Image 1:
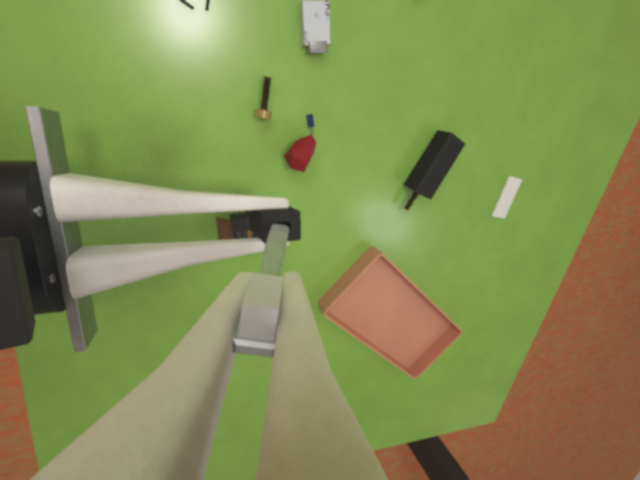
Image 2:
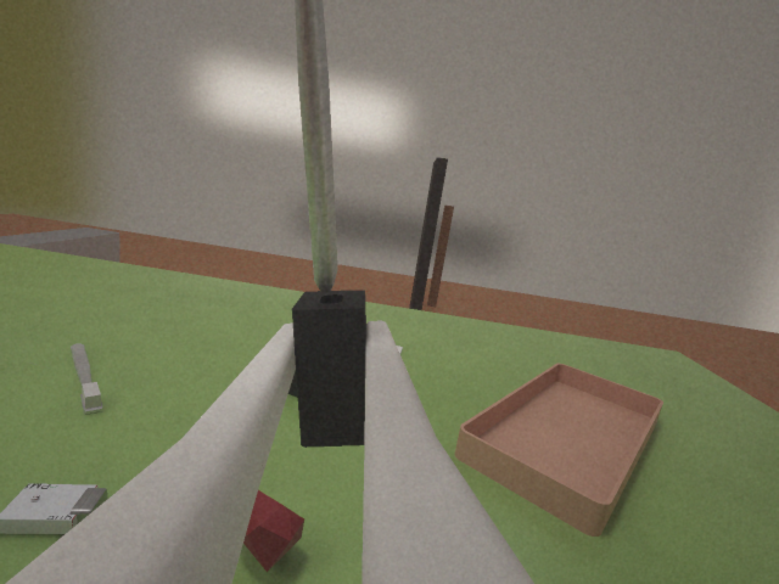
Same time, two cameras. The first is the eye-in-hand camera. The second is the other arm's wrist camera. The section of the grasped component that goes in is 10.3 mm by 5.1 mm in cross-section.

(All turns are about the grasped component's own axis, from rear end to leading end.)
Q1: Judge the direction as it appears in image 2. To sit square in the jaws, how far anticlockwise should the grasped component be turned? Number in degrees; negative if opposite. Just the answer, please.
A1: +9.8
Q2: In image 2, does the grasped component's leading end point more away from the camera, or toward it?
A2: away
